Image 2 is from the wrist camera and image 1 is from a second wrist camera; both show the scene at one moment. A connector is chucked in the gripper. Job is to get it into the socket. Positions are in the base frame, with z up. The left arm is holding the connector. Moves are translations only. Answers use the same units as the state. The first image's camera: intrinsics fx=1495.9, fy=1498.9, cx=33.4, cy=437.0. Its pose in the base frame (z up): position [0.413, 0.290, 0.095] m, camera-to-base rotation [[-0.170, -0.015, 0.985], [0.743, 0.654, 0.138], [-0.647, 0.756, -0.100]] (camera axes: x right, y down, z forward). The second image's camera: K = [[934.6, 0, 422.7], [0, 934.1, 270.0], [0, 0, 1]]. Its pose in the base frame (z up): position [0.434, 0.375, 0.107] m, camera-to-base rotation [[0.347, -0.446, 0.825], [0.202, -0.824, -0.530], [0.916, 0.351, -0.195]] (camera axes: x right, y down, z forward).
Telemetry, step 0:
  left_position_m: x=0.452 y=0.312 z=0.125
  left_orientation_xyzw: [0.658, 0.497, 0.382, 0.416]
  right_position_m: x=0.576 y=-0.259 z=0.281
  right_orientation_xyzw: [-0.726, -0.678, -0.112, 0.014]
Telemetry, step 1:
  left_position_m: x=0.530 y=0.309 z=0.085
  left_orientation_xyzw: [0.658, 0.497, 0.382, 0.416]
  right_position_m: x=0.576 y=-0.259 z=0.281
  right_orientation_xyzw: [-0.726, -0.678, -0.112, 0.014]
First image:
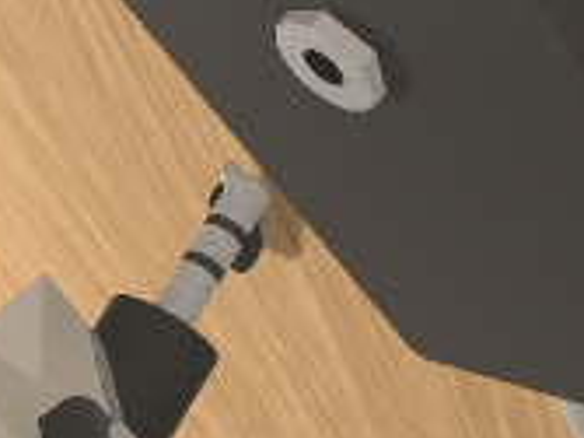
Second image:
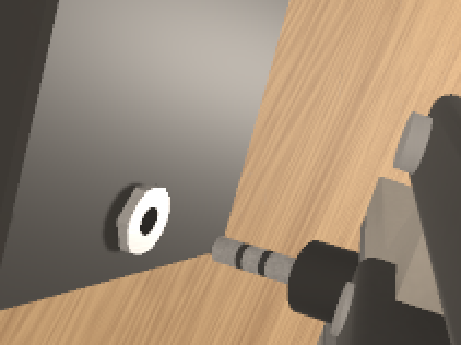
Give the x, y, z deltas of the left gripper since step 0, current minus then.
x=0.078 y=-0.003 z=-0.040
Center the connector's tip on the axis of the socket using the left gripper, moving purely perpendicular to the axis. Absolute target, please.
x=0.532 y=0.307 z=0.085
